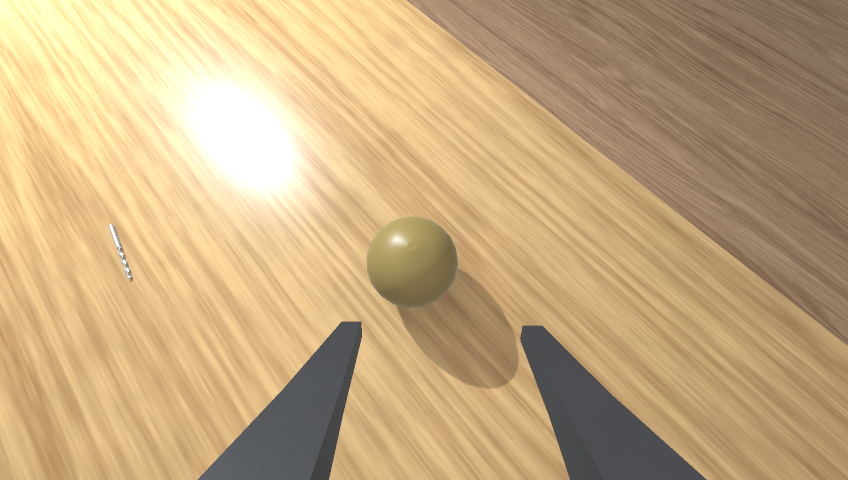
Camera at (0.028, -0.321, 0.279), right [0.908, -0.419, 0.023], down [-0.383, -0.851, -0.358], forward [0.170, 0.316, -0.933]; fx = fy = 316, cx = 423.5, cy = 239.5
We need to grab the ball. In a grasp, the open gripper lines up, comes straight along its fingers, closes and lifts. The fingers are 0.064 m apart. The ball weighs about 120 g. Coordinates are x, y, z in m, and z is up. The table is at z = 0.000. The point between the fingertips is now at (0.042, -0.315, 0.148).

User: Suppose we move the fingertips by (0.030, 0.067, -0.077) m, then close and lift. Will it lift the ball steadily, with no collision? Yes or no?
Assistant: No

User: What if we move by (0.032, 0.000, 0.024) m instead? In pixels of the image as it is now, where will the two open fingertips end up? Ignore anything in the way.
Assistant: (437, 281) and (621, 285)

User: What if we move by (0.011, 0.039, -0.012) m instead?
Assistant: (357, 244) and (490, 247)

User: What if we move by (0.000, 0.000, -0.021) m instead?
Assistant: (369, 332) and (507, 335)

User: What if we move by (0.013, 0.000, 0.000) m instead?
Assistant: (391, 314) and (548, 318)

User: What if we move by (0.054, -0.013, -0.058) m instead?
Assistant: (471, 319) and (580, 321)

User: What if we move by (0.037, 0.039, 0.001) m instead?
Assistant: (407, 211) and (546, 215)

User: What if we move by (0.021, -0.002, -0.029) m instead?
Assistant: (412, 320) and (541, 322)

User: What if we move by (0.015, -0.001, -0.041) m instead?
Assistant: (402, 325) and (523, 328)
